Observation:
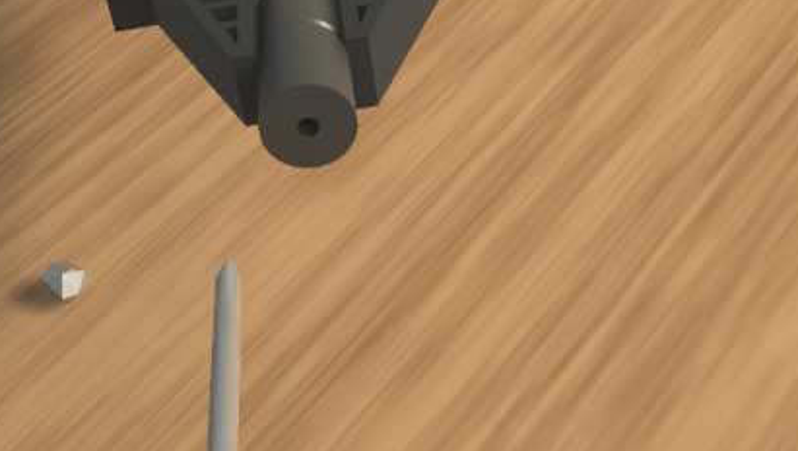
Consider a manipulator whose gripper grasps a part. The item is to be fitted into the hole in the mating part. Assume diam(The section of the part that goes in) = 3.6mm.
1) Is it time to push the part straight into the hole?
No. Move the part 13 mm right. Then push it straight in.
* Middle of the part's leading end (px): [228, 257]
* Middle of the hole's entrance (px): [308, 127]
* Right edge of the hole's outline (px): [319, 127]
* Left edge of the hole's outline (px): [296, 127]
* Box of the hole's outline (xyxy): [296, 117, 319, 137]
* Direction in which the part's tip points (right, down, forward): [0.02, -0.57, 0.82]
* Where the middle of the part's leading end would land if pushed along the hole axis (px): [233, 127]
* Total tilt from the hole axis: 0°
